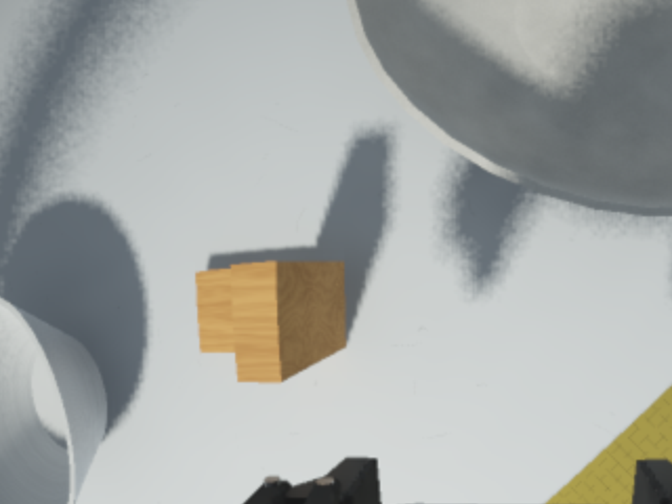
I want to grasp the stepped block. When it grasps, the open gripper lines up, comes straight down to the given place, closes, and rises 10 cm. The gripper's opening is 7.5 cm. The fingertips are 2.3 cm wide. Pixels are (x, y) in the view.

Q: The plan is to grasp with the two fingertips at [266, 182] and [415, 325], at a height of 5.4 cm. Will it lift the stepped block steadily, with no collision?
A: No.
